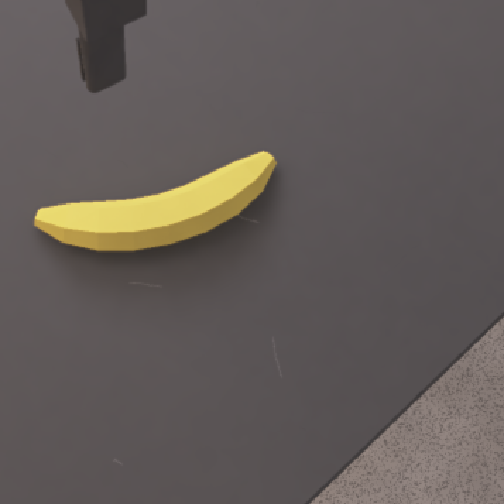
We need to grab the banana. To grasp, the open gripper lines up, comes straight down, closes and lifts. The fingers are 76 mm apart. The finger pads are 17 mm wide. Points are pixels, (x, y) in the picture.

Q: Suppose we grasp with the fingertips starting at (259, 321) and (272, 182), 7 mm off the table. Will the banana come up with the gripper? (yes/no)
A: no
